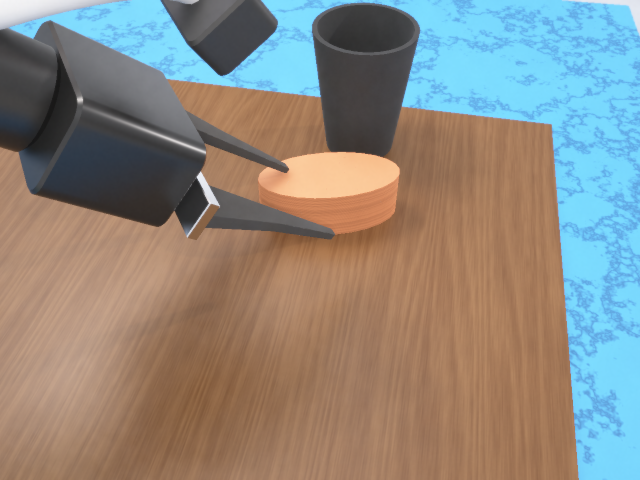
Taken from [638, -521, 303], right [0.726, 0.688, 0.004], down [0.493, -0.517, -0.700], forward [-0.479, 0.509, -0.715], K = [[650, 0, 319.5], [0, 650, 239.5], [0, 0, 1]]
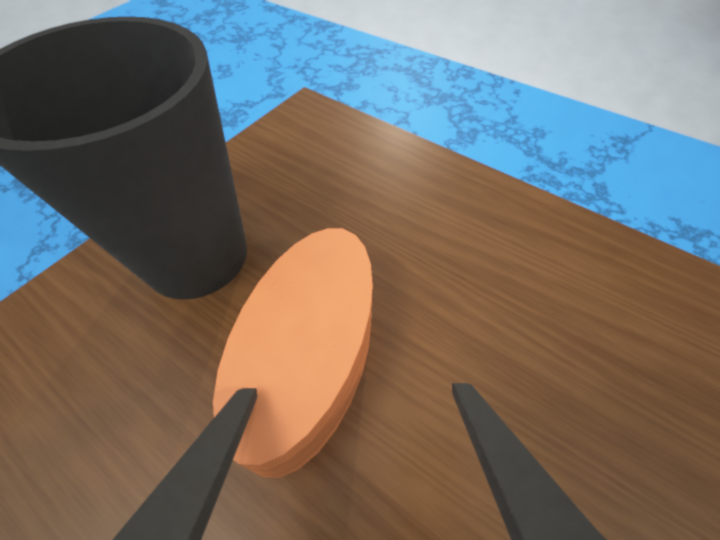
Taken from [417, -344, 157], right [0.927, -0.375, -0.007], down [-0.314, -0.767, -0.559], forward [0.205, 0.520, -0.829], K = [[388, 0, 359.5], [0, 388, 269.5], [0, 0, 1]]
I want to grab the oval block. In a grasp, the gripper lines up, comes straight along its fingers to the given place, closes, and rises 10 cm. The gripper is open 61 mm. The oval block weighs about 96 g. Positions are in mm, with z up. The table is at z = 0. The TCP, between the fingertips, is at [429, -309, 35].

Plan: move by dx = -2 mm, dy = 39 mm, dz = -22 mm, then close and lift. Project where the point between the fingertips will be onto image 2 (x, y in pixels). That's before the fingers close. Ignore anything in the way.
[315, 320]

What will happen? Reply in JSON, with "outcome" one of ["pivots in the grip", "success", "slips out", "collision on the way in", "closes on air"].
{"outcome": "success"}

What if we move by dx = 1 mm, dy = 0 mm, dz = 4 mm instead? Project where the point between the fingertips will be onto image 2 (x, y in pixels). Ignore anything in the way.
[356, 385]

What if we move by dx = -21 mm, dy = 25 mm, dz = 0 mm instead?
[268, 345]
